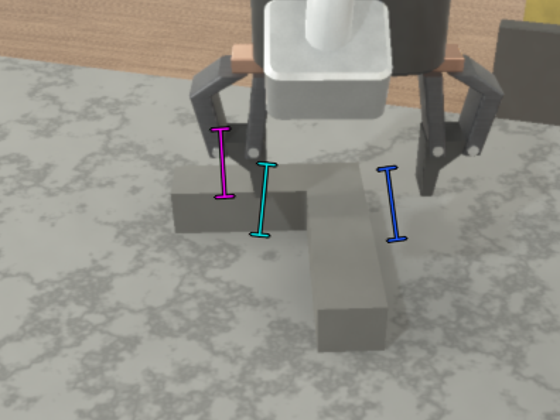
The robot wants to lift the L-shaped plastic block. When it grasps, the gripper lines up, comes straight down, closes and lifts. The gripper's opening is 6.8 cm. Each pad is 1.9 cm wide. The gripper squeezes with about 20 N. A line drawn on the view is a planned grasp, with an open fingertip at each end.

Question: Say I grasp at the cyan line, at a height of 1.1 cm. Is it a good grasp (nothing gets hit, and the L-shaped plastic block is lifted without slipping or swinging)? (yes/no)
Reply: yes
